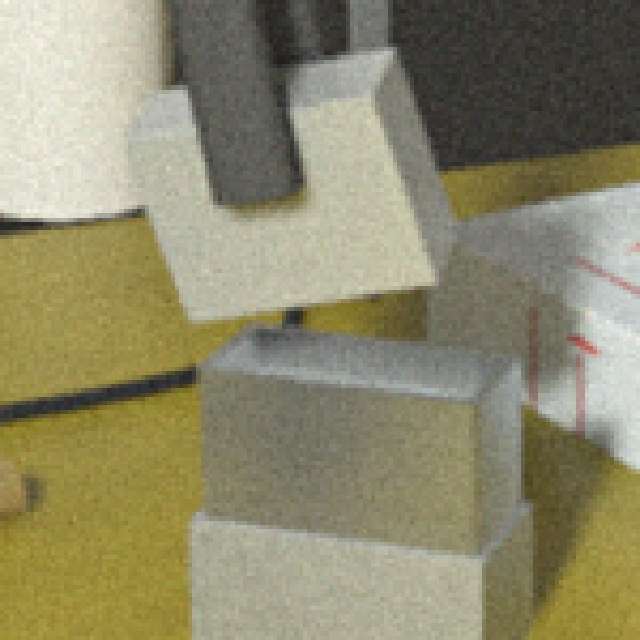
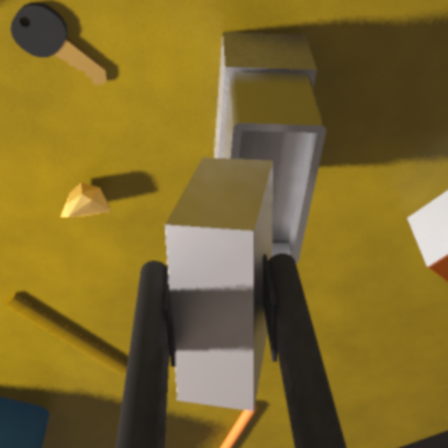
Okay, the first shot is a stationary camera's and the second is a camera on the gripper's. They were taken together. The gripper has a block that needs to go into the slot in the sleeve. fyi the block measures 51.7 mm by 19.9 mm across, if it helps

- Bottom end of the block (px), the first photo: (324, 277)
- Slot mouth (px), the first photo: (360, 362)
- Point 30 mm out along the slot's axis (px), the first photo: (358, 221)
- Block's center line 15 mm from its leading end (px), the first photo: (301, 212)
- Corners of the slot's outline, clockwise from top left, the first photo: (212, 365), (257, 327), (507, 359), (469, 399)
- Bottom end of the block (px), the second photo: (238, 239)
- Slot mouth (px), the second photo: (268, 200)
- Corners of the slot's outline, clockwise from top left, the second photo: (241, 130), (317, 132), (291, 259), (228, 257)
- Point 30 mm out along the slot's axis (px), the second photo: (278, 267)
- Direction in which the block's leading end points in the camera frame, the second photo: [0.24, -0.42, 0.88]
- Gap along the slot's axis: 22 mm
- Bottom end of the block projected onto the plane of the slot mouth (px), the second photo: (235, 193)
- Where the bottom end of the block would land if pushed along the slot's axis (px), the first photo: (326, 380)
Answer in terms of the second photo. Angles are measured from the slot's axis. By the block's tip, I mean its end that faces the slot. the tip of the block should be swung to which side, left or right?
left
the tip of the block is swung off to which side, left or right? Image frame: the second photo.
right
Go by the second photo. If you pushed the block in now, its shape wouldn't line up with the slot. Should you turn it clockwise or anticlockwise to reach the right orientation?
Turn it clockwise.
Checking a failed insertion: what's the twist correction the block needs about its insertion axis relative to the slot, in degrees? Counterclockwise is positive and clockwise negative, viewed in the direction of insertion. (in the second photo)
-6°
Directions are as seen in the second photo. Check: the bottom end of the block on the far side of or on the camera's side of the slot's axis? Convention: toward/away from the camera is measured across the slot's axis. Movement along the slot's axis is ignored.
Camera's side
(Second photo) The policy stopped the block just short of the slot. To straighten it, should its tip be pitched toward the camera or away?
Its tip should be pitched toward the camera.
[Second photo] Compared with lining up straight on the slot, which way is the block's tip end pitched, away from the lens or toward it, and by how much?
Away from the lens, 16°
